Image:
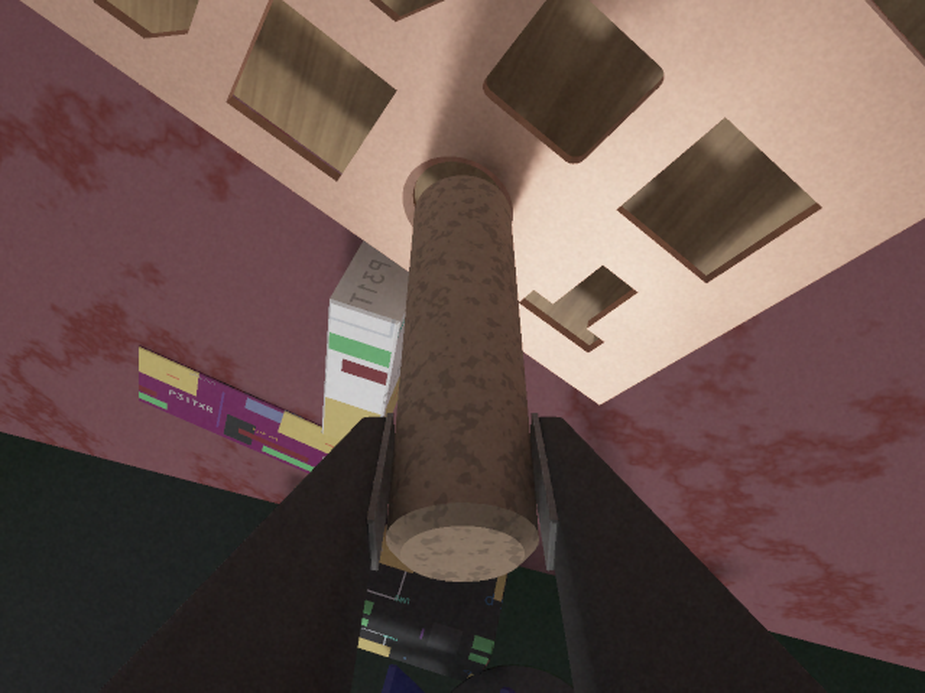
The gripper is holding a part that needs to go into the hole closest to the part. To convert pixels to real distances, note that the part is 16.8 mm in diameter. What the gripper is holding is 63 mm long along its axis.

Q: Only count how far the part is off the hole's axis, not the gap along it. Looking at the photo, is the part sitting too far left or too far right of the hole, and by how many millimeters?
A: Too far right, 1.1 mm

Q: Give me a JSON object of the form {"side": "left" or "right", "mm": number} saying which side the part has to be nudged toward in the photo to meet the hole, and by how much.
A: {"side": "left", "mm": 1.1}

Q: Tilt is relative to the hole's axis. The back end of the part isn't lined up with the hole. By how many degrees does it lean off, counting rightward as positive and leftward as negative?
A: +13°

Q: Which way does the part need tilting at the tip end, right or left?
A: Right

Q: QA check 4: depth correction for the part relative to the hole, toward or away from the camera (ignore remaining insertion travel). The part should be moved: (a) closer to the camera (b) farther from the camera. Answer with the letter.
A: b

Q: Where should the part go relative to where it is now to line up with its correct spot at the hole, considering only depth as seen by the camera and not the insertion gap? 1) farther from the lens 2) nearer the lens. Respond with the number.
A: 1
